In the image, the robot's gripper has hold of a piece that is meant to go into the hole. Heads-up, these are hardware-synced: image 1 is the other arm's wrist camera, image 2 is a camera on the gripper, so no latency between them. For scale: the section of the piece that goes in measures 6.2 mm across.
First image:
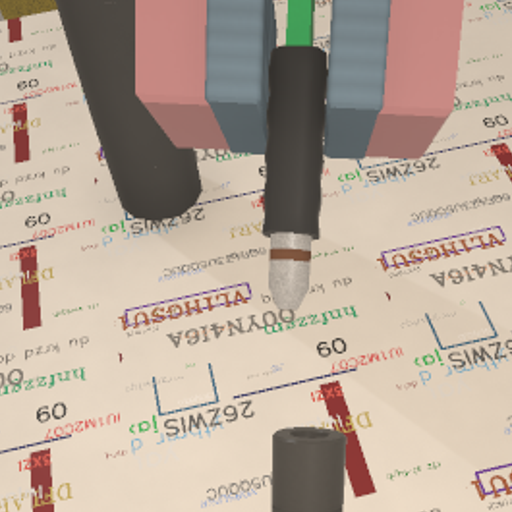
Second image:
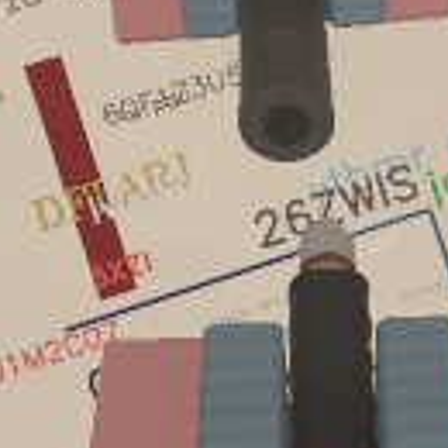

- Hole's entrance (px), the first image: (309, 433)
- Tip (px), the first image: (287, 309)
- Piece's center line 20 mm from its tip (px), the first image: (294, 168)
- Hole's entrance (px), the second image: (286, 126)
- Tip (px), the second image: (326, 227)
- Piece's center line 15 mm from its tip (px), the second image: (329, 329)
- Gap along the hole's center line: 19 mm
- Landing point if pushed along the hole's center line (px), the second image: (318, 121)
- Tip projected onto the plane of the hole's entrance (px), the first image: (285, 433)
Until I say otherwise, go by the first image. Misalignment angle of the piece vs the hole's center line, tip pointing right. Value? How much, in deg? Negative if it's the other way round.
-2
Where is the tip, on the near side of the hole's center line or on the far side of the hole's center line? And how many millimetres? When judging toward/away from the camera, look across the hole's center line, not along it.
0 mm
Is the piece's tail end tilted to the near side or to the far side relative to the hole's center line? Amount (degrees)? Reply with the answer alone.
2° to the far side
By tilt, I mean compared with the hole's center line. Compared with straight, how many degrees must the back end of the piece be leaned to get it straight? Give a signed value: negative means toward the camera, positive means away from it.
-2°
